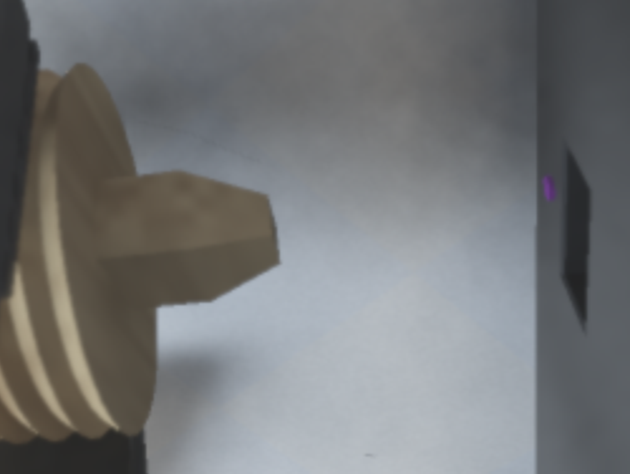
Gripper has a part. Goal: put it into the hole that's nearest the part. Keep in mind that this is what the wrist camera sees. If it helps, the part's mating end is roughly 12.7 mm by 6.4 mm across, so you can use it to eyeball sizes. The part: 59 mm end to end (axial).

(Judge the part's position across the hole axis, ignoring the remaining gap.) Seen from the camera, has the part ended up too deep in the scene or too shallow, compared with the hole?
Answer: Too shallow
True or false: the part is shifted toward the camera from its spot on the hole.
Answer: True
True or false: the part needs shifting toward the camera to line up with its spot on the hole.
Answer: False
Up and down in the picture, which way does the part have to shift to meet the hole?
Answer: Down
